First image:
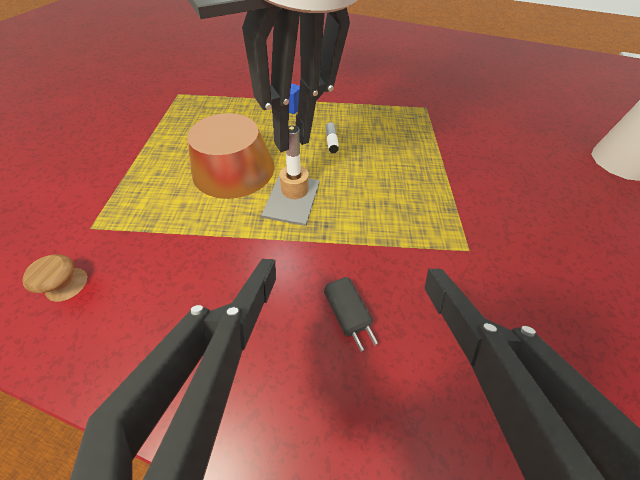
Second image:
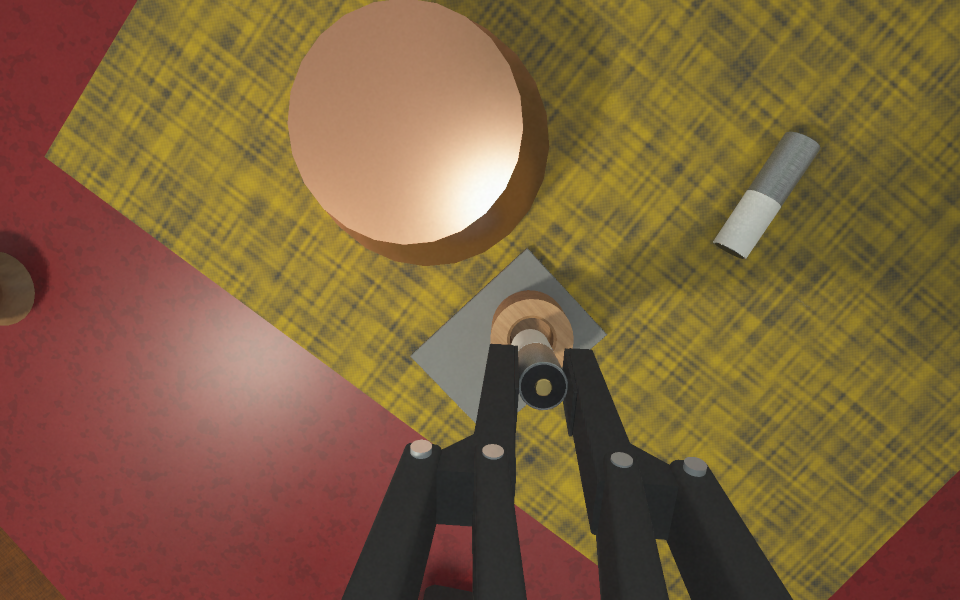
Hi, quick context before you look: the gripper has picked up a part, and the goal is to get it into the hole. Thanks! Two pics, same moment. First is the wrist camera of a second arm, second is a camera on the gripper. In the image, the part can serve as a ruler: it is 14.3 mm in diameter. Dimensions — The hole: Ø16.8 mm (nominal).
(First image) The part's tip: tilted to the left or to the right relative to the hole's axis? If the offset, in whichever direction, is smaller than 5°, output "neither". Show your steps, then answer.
Tip at (293, 171)
50 mm back along its center line: (291, 129)
If it were straight, that would be at (291, 130)
The difference has a component of 0.6 px to the right
At about 1.07 px/mm, that's 0.6 / 1.07 = 0.6 mm
Its rear end leans asin(0.6 / 50) = 1° that way, so its tip points to the left
=> neither
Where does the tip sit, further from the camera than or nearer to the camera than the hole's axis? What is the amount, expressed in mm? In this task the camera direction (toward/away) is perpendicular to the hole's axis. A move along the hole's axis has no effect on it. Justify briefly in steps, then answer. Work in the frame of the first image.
The first image: tip at (293, 171), hole at (294, 174)
The second image: tip at (530, 347), hole at (531, 340)
Let g be the gap along the axis, d the offset away from the first image's camera, and s the offset to the right in the first image
s ≈ 0.0 mm
In the first image it looks 2.6 mm out along the axis: 0.75 g + 0.67 d = 2.6
In the second image it looks 2.7 mm out along the axis: 0.24 g - 0.73 d + 0.65 s = 2.7
Solving: g = 5.2 mm, d = -2.0 mm
=> Nearer, 2.0 mm
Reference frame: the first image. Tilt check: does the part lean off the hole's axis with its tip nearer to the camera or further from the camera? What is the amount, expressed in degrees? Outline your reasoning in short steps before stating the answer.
Tip at (293, 171)
50 mm back along its center line: (291, 129)
If it were straight, that would be at (291, 130)
The difference has a component of 1.2 px further from the camera
At about 0.63 px/mm, that's 1.2 / 0.63 = 1.9 mm
Its rear end leans asin(1.9 / 50) = 2° that way, so its tip points nearer to the camera
=> Nearer, 2°
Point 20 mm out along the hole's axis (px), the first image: (293, 159)
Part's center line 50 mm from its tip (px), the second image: (543, 386)
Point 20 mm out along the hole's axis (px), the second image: (534, 353)
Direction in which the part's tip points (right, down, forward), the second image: [0.01, -0.14, 0.99]
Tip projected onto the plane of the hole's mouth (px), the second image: (529, 344)
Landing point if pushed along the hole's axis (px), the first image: (294, 175)
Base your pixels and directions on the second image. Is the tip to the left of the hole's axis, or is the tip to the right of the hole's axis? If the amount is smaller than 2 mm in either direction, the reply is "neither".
neither
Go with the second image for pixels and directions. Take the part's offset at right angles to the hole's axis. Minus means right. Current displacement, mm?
0.9 mm
